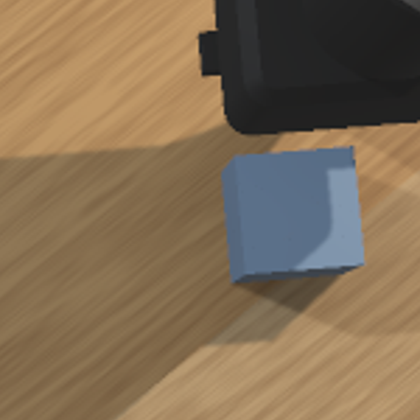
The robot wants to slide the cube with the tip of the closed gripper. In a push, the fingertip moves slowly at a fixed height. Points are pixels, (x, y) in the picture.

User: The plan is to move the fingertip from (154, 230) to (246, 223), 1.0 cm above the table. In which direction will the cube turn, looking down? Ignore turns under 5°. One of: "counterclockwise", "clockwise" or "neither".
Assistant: neither
